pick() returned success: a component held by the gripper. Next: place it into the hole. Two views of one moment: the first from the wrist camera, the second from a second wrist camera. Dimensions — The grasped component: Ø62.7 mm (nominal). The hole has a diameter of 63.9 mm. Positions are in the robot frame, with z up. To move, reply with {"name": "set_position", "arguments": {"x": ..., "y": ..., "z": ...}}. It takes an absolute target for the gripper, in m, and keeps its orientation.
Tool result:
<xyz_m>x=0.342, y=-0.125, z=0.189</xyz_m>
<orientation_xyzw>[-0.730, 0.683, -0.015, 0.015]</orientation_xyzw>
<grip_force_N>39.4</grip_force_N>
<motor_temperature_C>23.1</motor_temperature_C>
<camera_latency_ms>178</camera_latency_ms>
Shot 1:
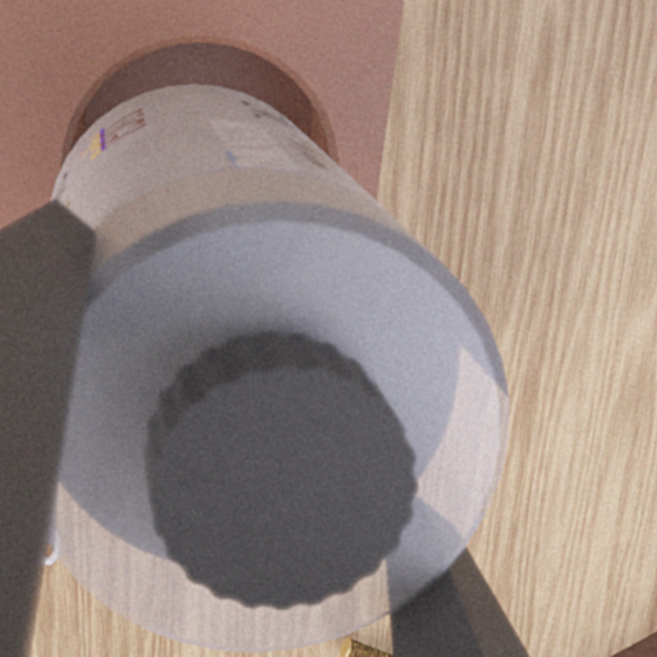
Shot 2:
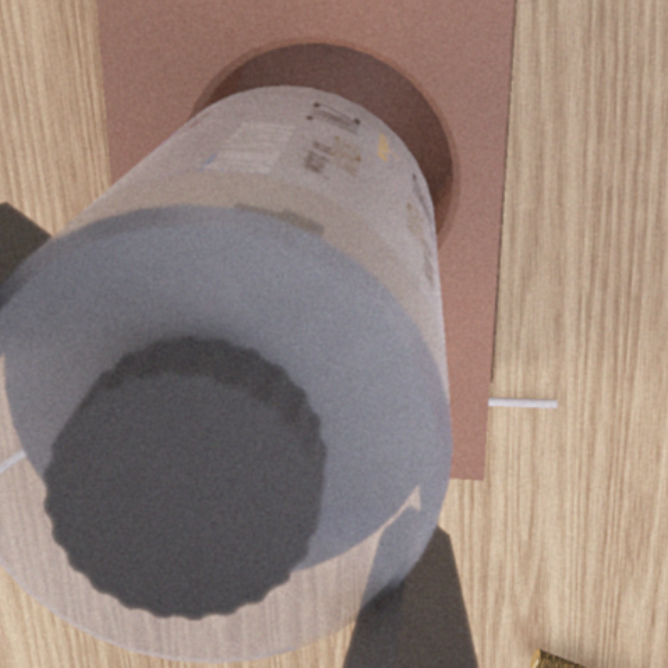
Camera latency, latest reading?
178 ms
